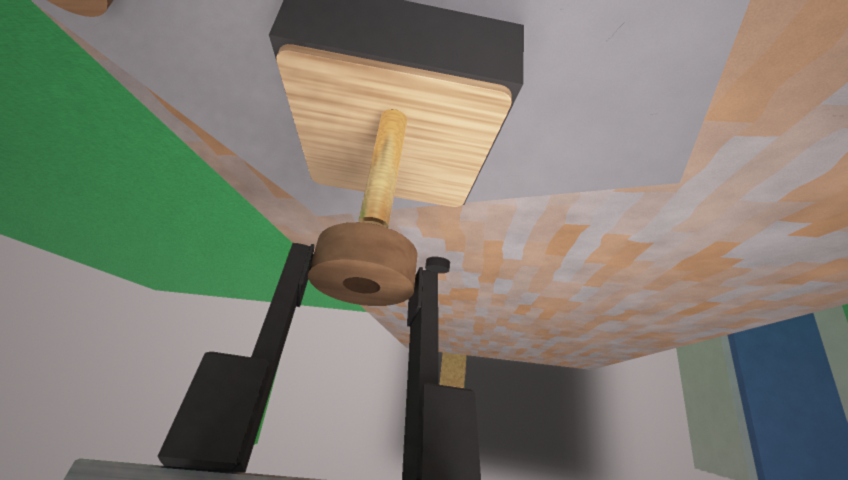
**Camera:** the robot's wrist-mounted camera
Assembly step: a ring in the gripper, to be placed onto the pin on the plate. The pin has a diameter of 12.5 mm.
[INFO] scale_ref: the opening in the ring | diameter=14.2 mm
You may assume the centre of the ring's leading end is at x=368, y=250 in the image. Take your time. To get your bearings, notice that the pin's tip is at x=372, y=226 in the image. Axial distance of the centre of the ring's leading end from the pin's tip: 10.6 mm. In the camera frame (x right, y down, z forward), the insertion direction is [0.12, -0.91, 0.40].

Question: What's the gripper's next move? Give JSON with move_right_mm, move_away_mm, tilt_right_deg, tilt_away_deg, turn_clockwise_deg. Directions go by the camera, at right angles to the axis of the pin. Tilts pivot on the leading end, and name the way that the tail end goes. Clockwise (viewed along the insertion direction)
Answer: {"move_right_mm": 0.0, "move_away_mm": -0.1, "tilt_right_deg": -1, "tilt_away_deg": 9, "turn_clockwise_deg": 0}
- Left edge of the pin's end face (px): x=360, y=224
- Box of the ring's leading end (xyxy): [317, 221, 417, 273]
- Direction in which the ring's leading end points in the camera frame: [0.08, -0.84, 0.54]
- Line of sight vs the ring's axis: 61 degrees
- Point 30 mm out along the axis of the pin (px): x=358, y=298
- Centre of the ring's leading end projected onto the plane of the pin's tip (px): x=372, y=226
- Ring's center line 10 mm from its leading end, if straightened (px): x=363, y=274
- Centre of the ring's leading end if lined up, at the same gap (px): x=368, y=250
